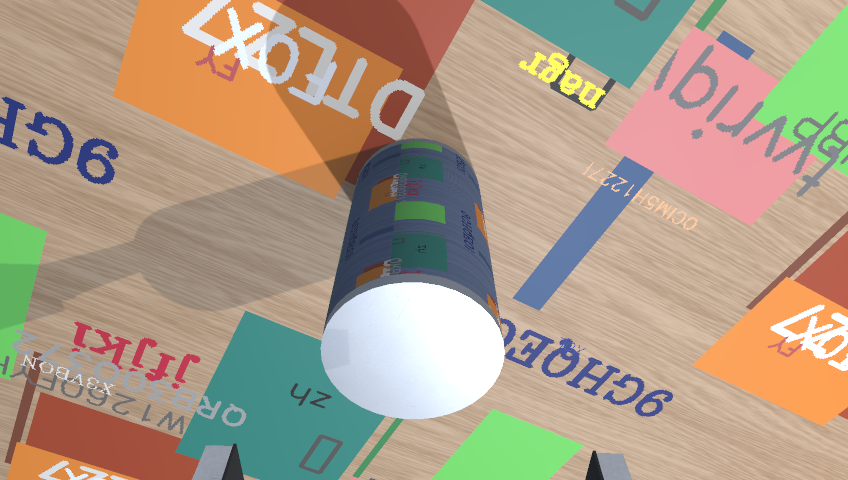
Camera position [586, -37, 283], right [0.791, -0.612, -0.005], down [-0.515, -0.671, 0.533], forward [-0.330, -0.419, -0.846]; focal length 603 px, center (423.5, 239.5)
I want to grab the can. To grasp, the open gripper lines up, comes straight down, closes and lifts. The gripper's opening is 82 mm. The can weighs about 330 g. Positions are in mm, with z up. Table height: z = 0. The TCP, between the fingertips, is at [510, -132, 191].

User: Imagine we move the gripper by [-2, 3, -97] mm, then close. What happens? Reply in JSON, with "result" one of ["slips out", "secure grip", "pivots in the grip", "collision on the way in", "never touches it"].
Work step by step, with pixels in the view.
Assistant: Open fingertips: [300, 241] and [521, 246]
Their height above the table: 95 mm
Way in: clear.
The fingers overlap it by 27 mm from their tips.
They meet a corner or a slope.
That's too steep for friction to hold.
Answer: {"result": "slips out"}

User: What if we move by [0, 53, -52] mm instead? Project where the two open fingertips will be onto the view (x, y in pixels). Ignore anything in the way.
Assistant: [148, 203] and [448, 209]

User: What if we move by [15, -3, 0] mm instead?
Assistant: [296, 446] and [650, 452]

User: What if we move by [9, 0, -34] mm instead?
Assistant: [295, 348] and [587, 354]

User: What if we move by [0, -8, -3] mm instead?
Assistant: [266, 472] and [600, 478]

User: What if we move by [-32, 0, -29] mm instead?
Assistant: [192, 423] and [470, 429]

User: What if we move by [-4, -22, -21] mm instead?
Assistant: [308, 447] and [596, 453]

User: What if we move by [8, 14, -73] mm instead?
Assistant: [285, 242] and [537, 248]
